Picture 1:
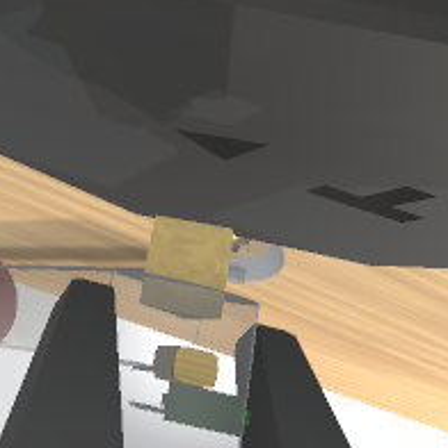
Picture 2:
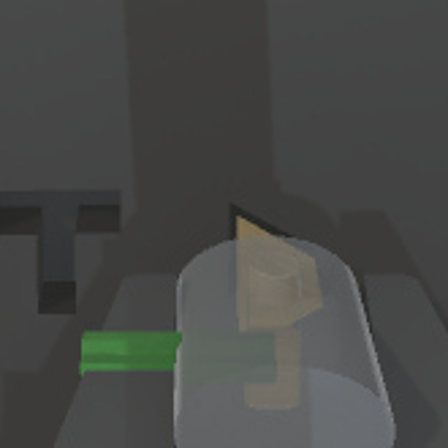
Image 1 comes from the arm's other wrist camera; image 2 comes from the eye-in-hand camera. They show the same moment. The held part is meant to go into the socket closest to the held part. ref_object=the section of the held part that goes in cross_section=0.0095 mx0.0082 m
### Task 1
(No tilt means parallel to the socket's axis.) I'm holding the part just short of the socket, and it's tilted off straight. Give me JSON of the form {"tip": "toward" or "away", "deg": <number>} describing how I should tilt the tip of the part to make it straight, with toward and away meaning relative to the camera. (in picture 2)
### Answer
{"tip": "toward", "deg": 2}
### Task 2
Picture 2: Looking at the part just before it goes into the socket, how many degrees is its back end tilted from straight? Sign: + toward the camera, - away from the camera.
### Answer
+2°
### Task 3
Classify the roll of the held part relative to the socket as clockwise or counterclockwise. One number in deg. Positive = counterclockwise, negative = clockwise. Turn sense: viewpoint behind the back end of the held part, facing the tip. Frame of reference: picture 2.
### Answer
0
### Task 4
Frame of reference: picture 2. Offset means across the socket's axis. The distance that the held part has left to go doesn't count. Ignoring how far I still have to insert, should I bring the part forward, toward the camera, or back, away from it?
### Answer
I should bring it back.
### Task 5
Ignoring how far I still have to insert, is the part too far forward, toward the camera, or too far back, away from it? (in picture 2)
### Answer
It's too far forward.
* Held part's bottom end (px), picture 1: (196, 226)
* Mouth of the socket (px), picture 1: (221, 144)
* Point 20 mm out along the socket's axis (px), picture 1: (192, 316)
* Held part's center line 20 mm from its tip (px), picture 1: (167, 406)
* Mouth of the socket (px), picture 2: (258, 249)
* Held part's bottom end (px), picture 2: (262, 256)
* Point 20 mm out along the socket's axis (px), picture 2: (275, 350)
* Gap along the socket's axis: 0.9 cm
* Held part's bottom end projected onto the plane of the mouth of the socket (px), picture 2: (255, 216)
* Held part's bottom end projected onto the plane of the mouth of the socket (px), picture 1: (209, 151)
